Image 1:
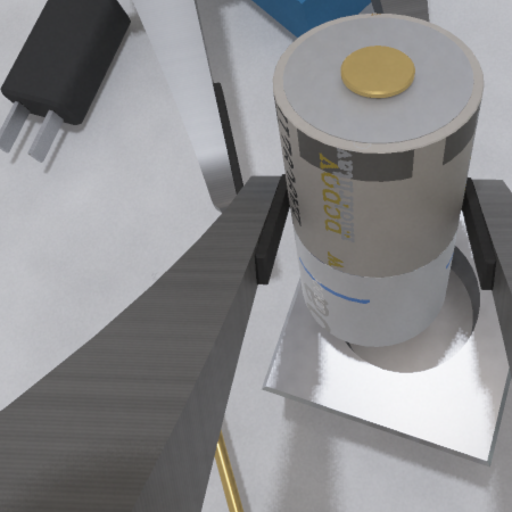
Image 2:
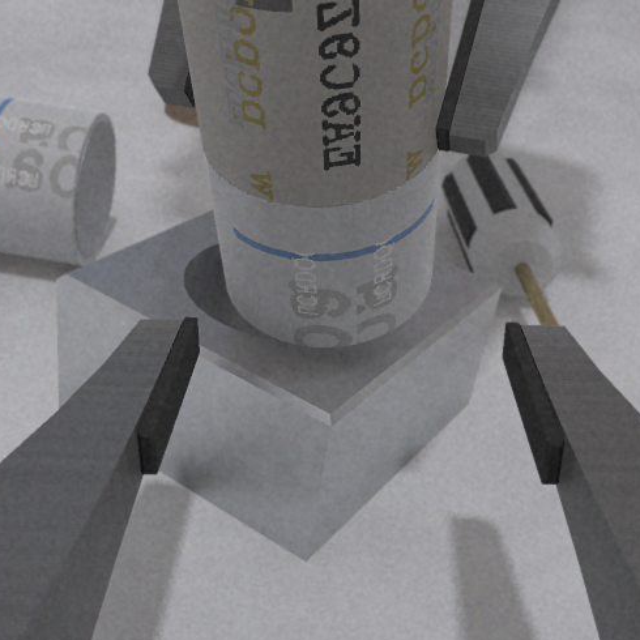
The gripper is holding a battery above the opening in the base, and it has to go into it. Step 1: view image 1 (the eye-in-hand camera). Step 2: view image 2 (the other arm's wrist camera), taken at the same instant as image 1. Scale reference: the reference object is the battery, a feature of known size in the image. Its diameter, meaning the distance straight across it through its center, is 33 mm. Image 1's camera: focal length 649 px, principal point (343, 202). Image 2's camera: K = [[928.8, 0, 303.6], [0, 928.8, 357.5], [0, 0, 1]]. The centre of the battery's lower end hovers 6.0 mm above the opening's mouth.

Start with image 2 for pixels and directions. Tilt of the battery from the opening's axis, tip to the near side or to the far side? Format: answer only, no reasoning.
far side
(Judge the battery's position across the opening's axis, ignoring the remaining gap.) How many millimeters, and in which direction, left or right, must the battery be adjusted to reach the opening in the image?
6 mm, left
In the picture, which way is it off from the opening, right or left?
right
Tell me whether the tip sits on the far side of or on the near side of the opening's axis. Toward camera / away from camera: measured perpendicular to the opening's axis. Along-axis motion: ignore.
near side
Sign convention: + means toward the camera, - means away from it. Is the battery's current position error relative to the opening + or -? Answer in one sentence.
The error is +.
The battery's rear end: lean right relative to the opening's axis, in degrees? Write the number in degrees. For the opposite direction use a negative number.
-9
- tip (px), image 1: (373, 281)
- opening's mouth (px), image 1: (404, 297)
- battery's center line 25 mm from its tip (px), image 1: (375, 215)
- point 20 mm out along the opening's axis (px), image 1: (401, 277)
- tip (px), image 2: (328, 270)
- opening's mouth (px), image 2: (288, 285)
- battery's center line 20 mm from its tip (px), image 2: (323, 171)
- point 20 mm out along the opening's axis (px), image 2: (304, 173)
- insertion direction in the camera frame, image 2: [-0.13, 0.82, 0.55]
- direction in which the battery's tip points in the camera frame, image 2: [0.05, 0.63, 0.77]
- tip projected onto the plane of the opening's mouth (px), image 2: (322, 302)
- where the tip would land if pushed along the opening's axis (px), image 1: (375, 287)
